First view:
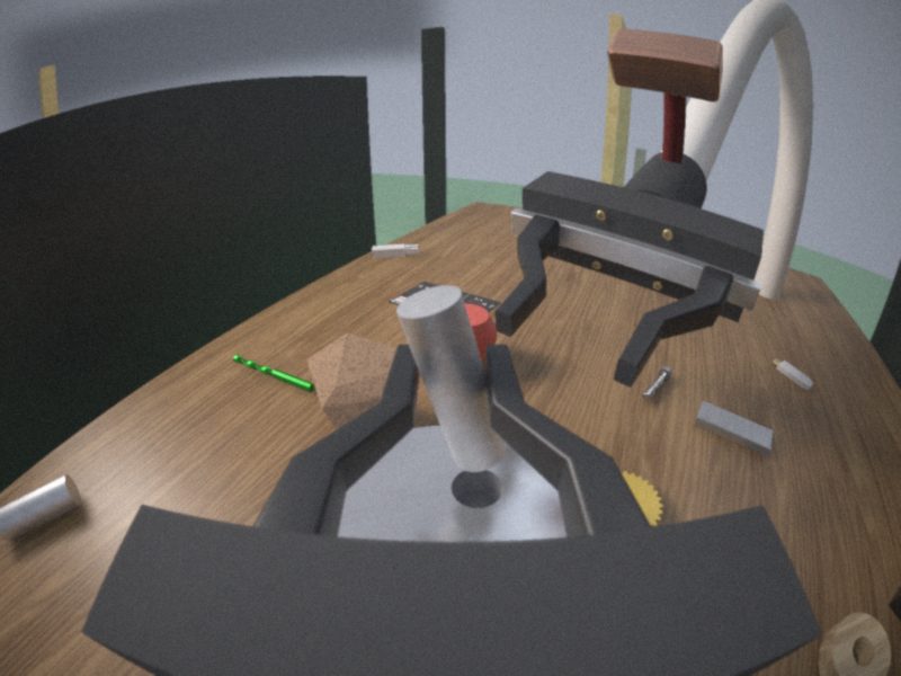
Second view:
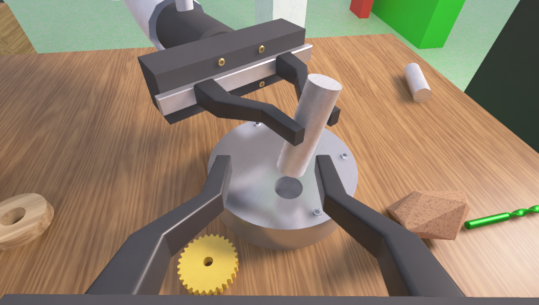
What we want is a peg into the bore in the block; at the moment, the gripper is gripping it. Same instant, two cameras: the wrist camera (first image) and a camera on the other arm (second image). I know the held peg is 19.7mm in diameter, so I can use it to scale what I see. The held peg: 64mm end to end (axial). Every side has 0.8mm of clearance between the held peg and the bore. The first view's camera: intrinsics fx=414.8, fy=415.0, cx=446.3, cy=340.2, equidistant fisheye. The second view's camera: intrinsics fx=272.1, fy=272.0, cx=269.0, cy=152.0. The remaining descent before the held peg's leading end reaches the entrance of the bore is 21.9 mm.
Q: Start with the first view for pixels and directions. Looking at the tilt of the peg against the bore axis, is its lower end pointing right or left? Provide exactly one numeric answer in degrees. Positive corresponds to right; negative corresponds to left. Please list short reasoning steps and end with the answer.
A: Lower end at [479, 451]
50 mm back along its center line: [441, 339]
If it were straight, that would be at [486, 337]
The difference has a component of 44.5 px left
At about 3.3 px/mm, that's 44.5 / 3.3 = 13.5 mm
Its top leans asin(13.5 / 50) = 16° that way, so its lower end points right
So: +16
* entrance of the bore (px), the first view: [477, 487]
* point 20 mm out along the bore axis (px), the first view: [479, 455]
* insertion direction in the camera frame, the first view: [0.01, 0.85, 0.53]
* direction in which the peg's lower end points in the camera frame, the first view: [0.28, 0.83, 0.48]
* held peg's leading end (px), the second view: [290, 167]
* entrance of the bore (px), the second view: [288, 187]
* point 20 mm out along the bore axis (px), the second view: [290, 169]
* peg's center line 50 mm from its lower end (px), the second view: [316, 103]
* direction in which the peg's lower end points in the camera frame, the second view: [-0.25, 0.77, 0.58]
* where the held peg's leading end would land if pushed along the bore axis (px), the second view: [288, 187]
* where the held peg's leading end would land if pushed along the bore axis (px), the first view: [477, 487]
